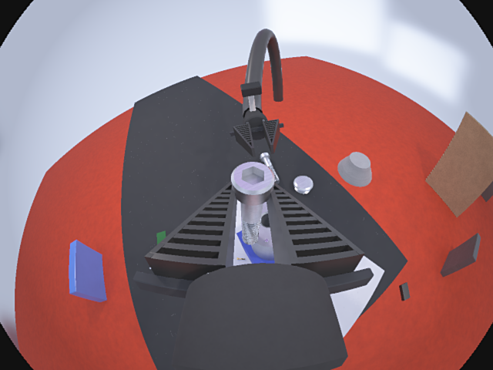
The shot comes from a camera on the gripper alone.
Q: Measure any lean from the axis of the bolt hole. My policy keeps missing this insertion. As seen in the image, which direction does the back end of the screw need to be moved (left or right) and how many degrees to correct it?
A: Left, 7 degrees

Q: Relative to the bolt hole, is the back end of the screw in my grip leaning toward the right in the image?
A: Yes

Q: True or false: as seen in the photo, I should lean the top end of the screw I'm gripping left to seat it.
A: True

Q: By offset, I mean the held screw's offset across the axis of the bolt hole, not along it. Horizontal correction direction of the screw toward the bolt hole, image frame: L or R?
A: R

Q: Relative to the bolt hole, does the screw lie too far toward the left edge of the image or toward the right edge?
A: It lies too far toward the left edge.

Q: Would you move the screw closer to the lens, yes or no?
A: No

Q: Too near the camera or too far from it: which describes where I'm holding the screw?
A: Too near the camera.
